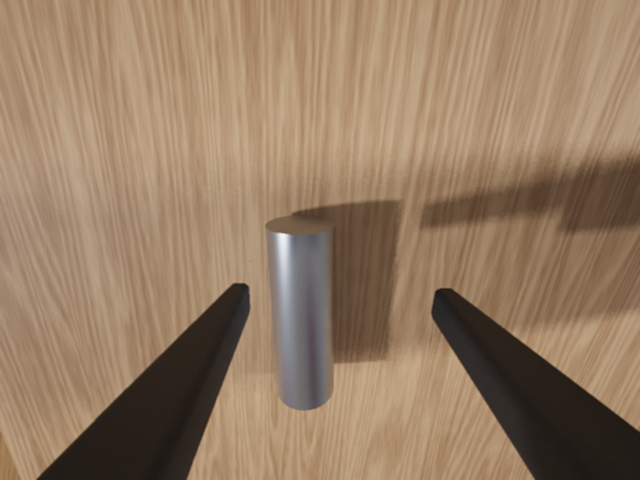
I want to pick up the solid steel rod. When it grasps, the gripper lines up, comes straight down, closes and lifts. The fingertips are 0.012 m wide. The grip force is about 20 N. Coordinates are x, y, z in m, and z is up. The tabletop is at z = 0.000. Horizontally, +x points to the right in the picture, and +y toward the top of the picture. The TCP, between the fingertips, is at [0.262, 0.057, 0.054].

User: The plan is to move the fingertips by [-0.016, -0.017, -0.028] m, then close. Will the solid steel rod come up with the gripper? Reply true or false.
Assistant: false
